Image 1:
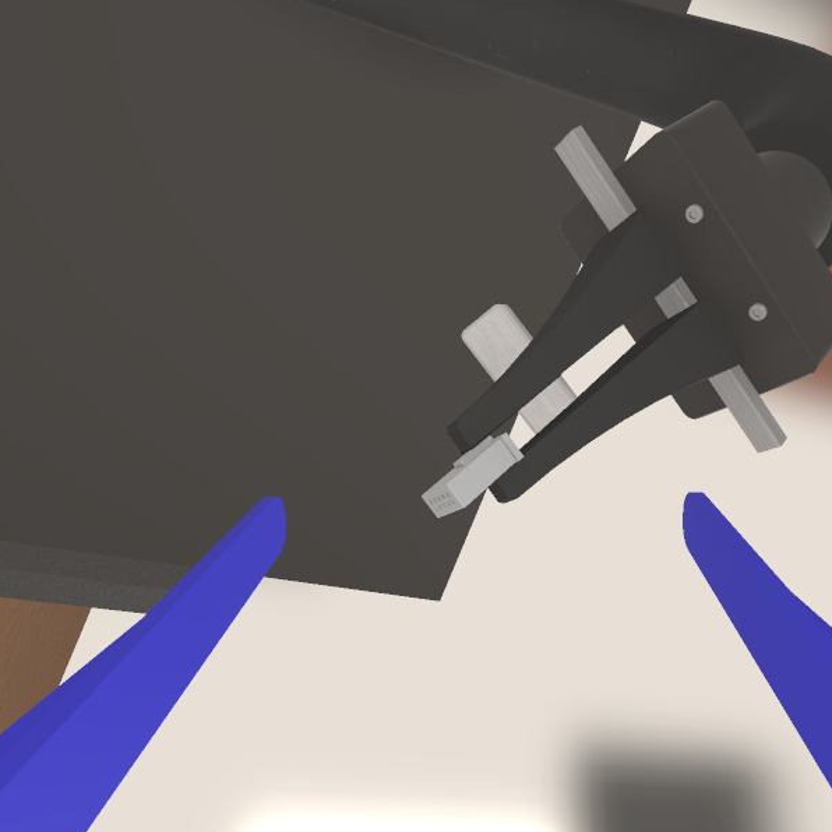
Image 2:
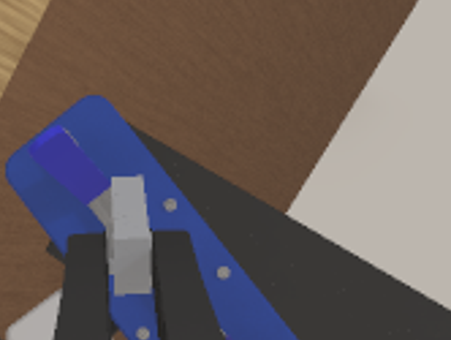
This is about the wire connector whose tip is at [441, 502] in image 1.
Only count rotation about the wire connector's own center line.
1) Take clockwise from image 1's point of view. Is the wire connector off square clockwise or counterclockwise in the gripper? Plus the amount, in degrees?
0°
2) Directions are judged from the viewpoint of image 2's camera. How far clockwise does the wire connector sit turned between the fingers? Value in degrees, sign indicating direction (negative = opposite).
0
